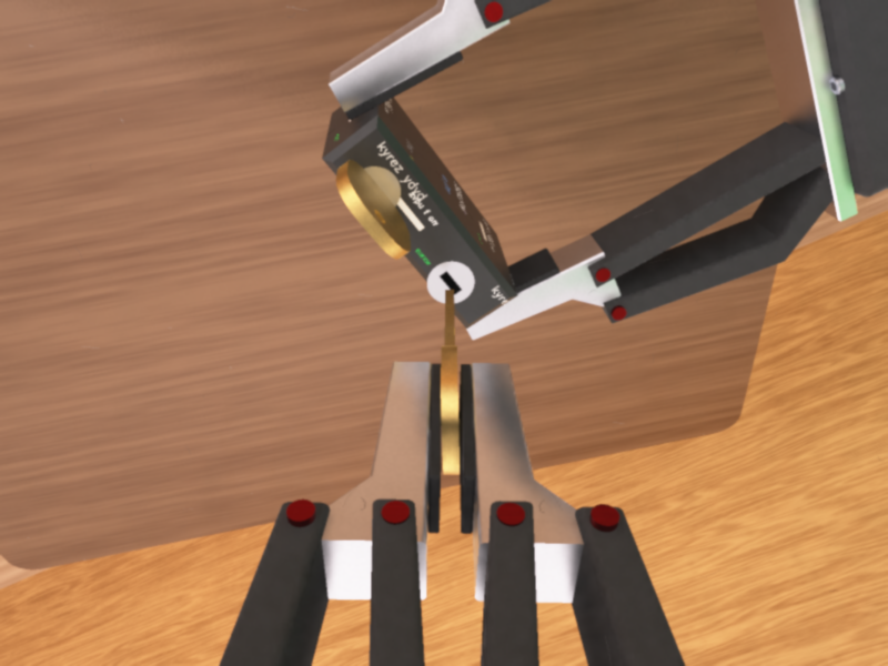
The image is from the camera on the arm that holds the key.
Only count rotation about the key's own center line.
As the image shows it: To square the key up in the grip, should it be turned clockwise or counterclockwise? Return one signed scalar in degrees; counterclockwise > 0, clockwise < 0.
-2.7
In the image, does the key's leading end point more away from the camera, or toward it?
Away
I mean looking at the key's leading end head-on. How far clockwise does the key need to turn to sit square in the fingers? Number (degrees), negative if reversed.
-2.7
